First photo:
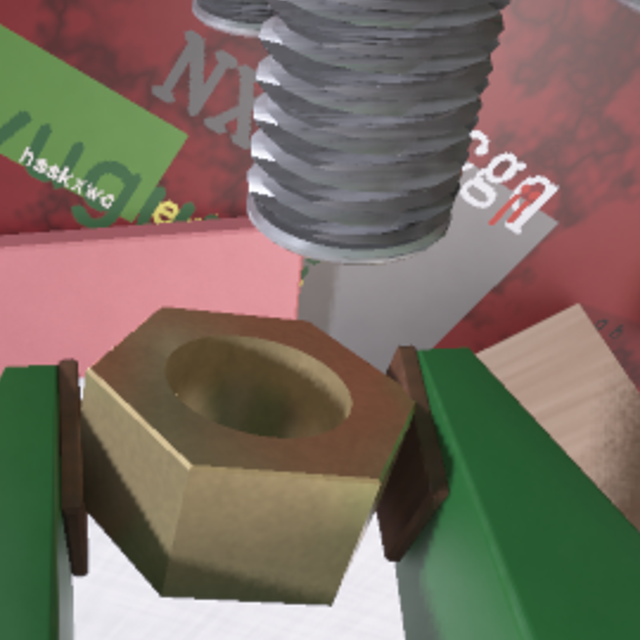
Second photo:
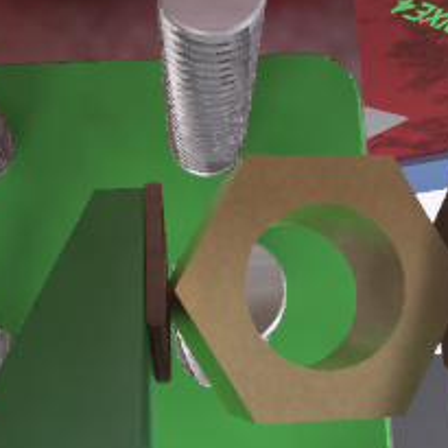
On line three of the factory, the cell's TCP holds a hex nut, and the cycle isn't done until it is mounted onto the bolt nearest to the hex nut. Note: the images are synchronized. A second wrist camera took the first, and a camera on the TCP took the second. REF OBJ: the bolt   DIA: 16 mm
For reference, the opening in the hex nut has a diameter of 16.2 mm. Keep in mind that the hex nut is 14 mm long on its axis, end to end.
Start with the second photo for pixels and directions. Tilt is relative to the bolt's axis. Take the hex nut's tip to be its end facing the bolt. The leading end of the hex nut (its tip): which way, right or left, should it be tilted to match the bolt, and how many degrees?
Right, 9°

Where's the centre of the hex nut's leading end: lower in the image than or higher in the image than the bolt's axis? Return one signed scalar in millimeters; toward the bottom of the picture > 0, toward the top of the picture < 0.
3.4

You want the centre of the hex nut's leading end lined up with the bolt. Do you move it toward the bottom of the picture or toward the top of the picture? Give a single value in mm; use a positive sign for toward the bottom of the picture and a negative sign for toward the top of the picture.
-3.4

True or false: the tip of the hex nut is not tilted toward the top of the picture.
False

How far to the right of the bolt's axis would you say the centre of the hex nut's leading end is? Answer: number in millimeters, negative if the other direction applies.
6.3

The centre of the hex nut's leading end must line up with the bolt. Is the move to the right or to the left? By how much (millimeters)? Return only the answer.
6.3 mm left
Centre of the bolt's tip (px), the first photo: (345, 213)
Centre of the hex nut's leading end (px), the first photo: (258, 382)
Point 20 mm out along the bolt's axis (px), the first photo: (310, 408)
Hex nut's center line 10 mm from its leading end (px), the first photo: (233, 474)
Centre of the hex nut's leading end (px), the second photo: (288, 296)
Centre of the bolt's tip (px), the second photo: (228, 290)
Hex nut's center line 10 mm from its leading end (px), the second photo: (315, 289)
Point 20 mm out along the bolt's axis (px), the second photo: (235, 252)
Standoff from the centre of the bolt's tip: 13.4 mm
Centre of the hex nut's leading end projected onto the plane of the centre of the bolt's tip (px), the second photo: (276, 316)
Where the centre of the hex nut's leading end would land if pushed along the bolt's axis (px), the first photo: (274, 242)
